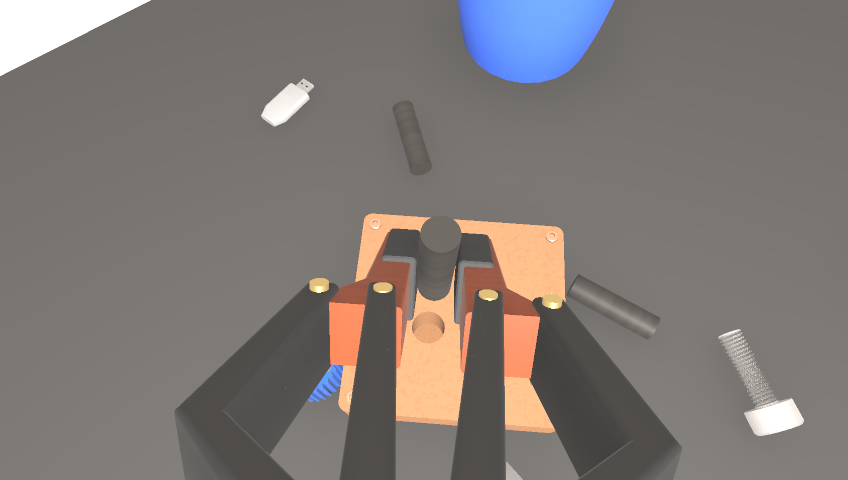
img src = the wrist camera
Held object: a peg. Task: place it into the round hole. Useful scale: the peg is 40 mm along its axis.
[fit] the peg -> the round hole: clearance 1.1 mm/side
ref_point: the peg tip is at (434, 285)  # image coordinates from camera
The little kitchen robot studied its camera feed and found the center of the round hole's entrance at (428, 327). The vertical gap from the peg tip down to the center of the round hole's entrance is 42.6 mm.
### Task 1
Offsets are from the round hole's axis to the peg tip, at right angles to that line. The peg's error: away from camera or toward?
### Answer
Away from the camera.
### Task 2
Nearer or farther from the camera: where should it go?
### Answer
nearer
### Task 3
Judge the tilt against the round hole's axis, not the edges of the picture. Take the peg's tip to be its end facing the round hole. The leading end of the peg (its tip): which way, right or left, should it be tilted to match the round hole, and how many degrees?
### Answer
Right, 2°
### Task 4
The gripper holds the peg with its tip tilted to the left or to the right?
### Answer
The tip is tilted to the left.
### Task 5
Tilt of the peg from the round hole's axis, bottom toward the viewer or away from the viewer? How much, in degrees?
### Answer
toward, 2 degrees
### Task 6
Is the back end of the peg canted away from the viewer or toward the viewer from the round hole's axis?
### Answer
away
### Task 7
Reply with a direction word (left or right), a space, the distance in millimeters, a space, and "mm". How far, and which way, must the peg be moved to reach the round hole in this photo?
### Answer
left 1.8 mm
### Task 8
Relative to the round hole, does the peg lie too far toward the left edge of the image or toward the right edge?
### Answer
It lies too far toward the right edge.
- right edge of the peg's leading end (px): (450, 285)
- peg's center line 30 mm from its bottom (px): (439, 248)
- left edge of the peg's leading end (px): (417, 284)
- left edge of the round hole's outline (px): (412, 326)
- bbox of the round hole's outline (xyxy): [412, 311, 444, 343]
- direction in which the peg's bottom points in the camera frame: [-0.04, 0.42, 0.90]
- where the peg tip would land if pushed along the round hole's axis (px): (432, 319)
